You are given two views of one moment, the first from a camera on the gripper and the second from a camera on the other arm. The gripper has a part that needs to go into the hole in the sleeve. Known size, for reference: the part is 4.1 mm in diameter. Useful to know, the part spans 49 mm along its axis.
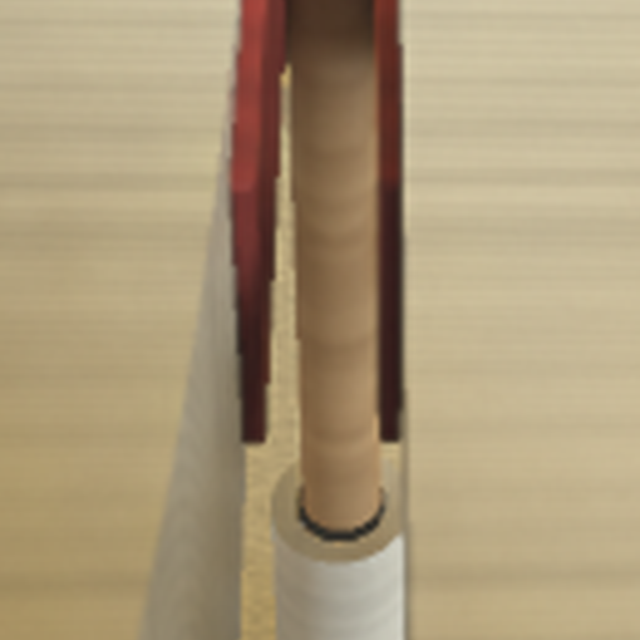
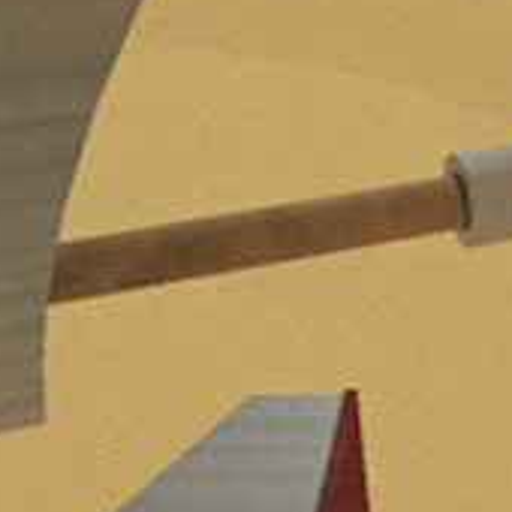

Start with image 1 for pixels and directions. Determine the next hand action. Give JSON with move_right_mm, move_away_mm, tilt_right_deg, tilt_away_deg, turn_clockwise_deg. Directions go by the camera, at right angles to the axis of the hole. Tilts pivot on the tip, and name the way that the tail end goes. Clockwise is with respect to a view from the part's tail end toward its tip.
{"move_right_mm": -0.1, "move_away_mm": -0.1, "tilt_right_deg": 0, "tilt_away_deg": 0, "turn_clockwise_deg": 0}
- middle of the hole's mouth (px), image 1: (340,503)
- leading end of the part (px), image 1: (342,496)
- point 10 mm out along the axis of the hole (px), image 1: (338,376)
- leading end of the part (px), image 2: (453,202)
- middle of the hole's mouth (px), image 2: (459,201)
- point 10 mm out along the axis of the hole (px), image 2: (330,224)
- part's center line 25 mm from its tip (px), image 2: (111,264)
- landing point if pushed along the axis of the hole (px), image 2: (459,201)
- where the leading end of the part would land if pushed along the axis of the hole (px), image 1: (342,501)
